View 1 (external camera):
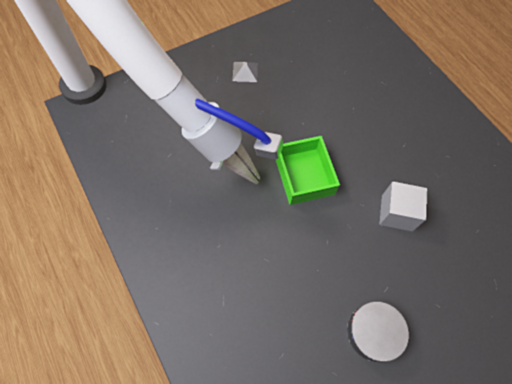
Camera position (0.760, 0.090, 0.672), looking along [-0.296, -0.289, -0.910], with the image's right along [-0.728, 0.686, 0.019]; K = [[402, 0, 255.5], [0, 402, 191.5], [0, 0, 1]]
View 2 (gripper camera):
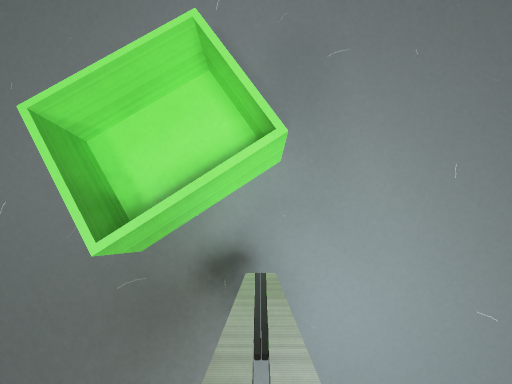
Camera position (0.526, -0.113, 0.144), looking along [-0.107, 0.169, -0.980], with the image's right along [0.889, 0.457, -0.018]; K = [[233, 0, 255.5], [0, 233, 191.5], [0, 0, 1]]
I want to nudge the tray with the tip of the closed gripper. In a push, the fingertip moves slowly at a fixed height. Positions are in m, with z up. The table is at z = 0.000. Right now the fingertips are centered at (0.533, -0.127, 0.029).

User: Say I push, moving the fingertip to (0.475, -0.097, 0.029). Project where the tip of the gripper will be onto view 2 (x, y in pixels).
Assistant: (186, 165)

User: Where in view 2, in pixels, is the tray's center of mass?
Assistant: (170, 141)

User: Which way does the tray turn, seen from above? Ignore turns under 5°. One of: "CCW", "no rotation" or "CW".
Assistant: no rotation

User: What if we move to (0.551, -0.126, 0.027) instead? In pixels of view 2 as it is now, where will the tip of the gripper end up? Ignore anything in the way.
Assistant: (295, 289)

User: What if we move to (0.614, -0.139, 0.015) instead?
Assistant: (397, 372)

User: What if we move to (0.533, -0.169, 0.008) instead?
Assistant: (224, 343)

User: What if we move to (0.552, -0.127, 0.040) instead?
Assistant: (299, 300)

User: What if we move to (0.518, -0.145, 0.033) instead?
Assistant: (211, 296)
